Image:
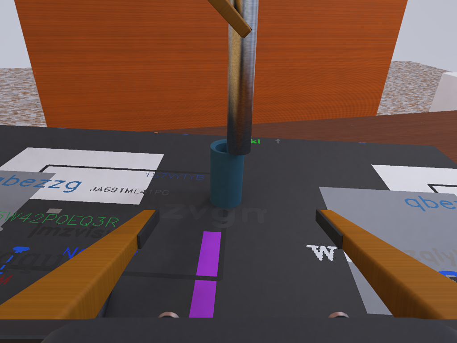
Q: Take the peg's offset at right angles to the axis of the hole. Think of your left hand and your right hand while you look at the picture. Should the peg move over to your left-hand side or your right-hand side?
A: It should move over to the left-hand side.
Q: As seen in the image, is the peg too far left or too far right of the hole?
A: Too far right
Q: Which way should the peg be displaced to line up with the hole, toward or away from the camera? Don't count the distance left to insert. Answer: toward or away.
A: away
